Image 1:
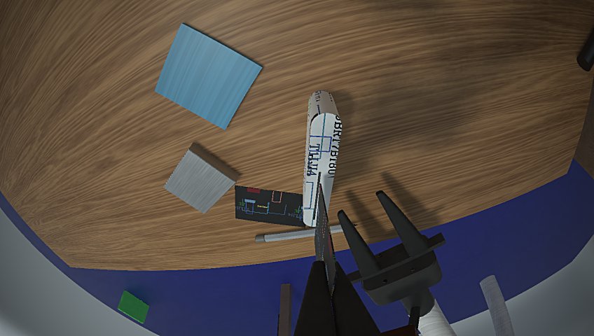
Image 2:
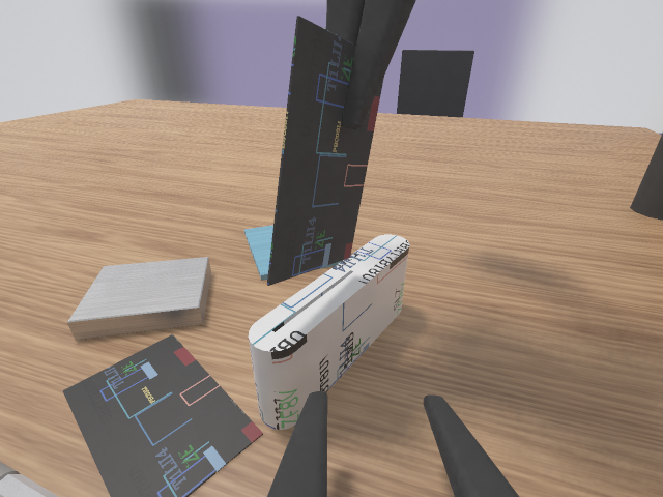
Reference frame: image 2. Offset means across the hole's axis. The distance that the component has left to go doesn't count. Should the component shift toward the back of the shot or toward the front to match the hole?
Toward the back

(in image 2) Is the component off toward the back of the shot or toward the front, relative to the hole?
Toward the front

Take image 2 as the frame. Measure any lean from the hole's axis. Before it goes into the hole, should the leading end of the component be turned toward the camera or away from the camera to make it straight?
away

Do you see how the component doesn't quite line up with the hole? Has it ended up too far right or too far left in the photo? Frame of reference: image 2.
It's ended up too far left.

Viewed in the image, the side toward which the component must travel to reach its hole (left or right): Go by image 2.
Right

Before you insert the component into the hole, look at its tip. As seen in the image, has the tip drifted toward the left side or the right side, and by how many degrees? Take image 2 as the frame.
The left side, 9 degrees
